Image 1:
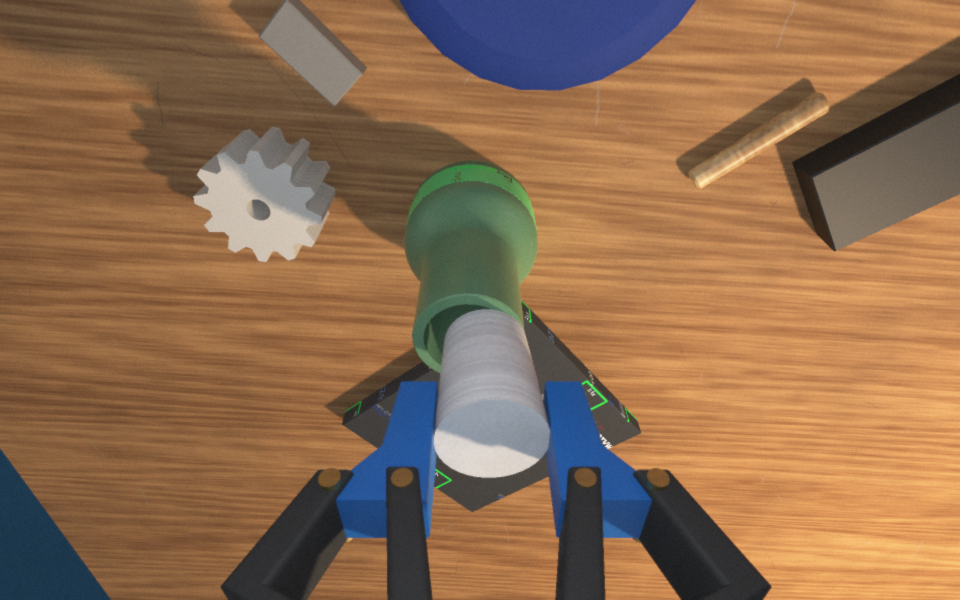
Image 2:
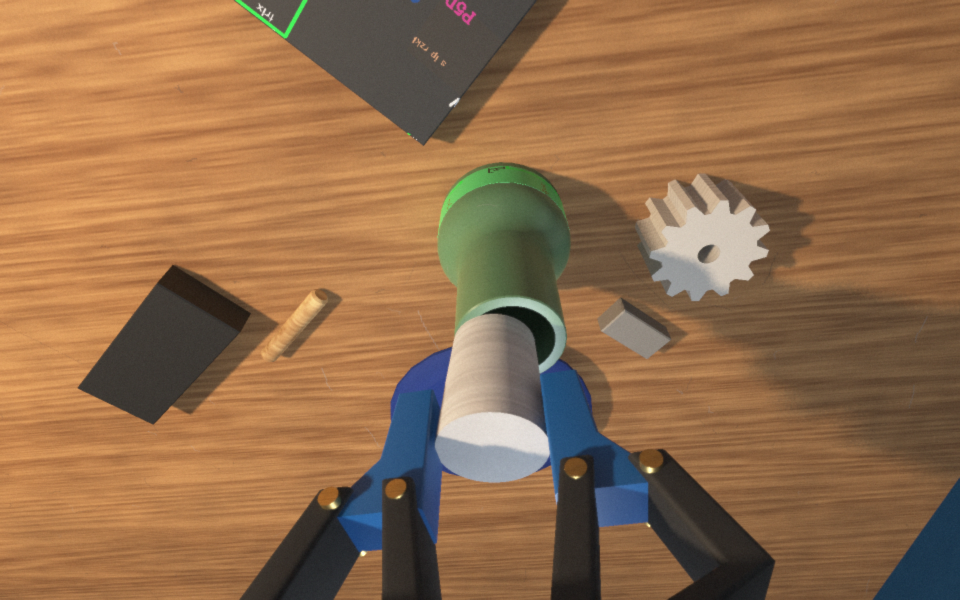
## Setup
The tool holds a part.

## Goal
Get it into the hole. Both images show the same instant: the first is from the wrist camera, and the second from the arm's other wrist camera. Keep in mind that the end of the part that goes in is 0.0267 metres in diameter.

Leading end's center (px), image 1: (485, 342)
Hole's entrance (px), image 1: (468, 340)
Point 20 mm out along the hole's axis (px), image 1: (467, 388)
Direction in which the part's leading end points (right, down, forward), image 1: [-0.04, -0.58, 0.82]
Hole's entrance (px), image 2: (510, 341)
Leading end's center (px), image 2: (494, 345)
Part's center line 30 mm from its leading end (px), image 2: (492, 425)
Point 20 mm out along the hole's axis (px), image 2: (514, 390)
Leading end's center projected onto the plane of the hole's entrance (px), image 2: (494, 343)
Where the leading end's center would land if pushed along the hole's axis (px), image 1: (485, 340)
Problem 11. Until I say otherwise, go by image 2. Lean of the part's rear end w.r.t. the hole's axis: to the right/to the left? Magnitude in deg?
Left, 2°
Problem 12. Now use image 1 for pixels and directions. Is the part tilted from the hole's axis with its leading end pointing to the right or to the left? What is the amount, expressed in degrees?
Left, 2°
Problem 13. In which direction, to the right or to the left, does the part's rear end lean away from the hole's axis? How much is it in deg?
Right, 2°
